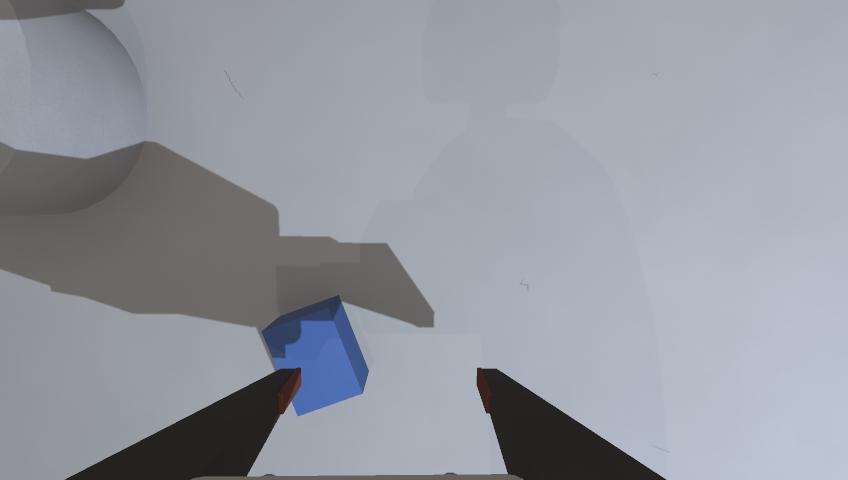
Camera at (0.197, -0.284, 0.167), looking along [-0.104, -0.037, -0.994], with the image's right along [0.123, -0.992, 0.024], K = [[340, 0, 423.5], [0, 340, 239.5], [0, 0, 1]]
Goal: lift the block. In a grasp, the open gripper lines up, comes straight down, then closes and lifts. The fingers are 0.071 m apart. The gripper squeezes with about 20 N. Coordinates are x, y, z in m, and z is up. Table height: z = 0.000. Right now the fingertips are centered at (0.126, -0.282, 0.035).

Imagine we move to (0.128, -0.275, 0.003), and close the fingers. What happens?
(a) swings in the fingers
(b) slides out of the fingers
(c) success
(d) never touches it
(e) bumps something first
e

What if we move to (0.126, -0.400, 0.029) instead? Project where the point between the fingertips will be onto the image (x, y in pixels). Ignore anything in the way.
(660, 397)

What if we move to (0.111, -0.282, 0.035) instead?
(385, 411)
